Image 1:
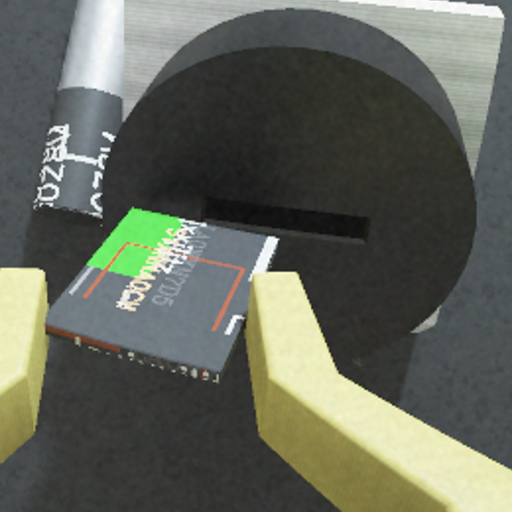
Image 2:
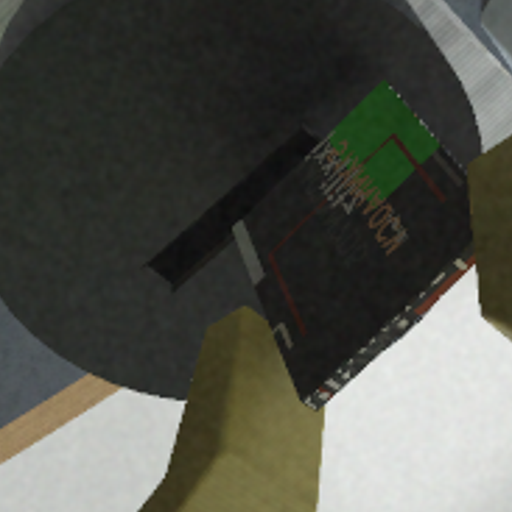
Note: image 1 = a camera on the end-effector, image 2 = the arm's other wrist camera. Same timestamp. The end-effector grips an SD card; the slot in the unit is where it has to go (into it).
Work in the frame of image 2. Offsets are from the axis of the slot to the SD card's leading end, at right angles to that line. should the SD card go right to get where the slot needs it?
no
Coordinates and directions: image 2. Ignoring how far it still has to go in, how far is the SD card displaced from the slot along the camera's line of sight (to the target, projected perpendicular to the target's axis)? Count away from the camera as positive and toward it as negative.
-7.2 mm
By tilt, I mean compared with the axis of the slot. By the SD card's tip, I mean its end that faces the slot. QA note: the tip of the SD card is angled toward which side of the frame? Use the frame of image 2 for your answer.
Left
